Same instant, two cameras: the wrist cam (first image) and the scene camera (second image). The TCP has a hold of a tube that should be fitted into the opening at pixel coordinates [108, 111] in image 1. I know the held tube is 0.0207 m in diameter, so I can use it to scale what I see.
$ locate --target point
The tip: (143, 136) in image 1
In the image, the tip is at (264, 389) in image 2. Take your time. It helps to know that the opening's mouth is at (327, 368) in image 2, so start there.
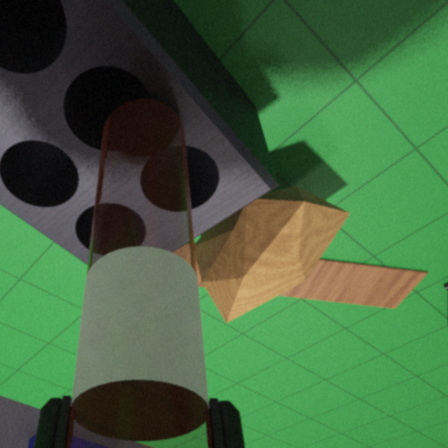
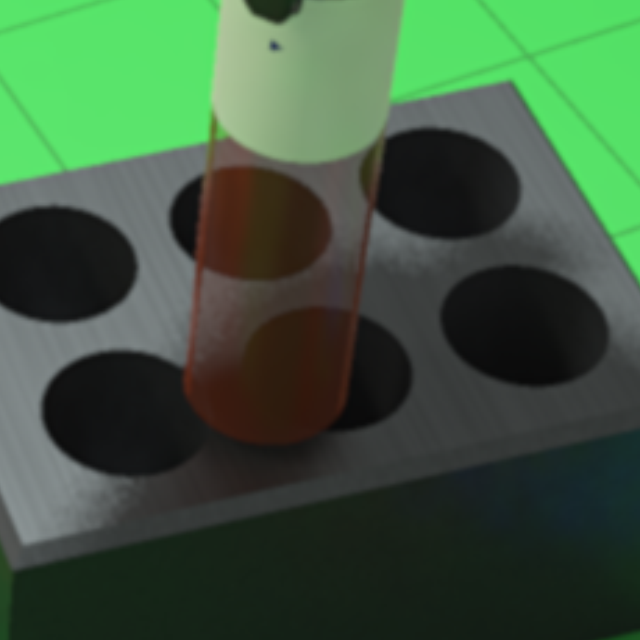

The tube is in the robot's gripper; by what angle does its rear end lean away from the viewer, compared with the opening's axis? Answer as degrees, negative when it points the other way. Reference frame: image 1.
1

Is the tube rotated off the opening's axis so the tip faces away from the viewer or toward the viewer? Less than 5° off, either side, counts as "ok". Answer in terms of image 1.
ok

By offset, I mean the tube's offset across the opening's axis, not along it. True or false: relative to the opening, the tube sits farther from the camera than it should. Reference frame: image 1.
True

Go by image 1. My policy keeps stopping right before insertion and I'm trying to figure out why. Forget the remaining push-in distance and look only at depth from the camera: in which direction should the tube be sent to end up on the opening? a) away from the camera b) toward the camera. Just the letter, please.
b

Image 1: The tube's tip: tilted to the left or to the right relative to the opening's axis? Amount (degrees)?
0°
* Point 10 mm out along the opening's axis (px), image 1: (105, 133)
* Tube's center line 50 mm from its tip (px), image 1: (141, 284)
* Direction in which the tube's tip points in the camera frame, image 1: [0.02, -0.77, 0.63]
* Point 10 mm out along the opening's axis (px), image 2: (335, 315)
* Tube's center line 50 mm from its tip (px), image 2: (299, 105)
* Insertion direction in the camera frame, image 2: [0.01, 0.70, 0.72]
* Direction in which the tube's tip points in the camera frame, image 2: [0.02, 0.70, 0.71]
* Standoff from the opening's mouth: 2.0 mm
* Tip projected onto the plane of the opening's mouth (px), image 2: (262, 399)
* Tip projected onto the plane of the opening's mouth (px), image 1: (143, 132)

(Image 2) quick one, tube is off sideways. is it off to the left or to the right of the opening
to the left

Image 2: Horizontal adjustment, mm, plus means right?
7.6 mm
